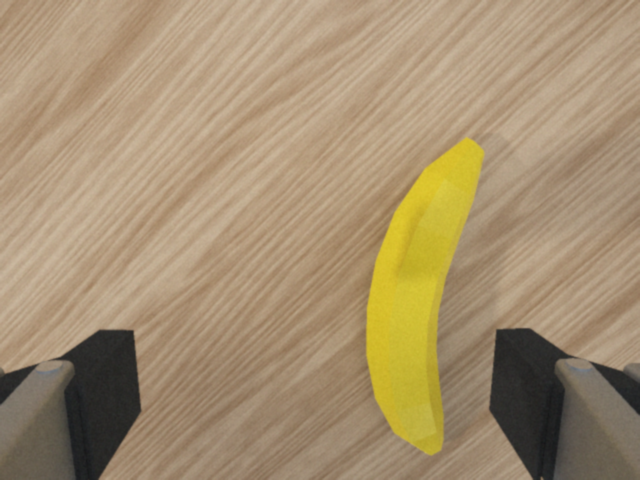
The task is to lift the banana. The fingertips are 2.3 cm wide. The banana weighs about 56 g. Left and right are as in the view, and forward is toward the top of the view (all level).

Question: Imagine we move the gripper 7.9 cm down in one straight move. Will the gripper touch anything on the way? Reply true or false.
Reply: true

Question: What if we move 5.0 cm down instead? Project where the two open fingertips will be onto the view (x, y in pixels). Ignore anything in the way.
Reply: (189, 302) and (440, 301)

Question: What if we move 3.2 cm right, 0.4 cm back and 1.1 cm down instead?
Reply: (269, 362) and (590, 361)

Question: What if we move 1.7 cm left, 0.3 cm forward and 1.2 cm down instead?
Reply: (93, 340) and (417, 339)
